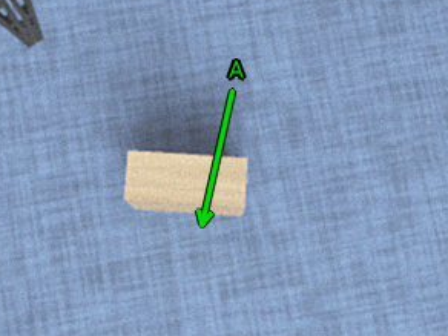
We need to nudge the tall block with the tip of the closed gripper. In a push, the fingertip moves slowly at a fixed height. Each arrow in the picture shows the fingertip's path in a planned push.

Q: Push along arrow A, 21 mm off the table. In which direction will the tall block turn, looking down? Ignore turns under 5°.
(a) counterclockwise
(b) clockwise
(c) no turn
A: b

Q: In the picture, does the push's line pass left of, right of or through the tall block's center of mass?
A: Right of it

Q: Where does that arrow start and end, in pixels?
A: From [232, 91] to [202, 224]
